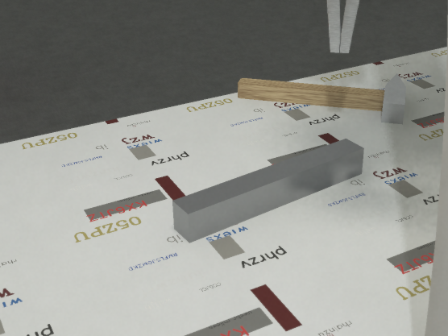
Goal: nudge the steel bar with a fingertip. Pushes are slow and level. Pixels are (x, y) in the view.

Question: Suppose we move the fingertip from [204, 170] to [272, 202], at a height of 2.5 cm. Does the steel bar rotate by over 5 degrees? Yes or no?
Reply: Yes
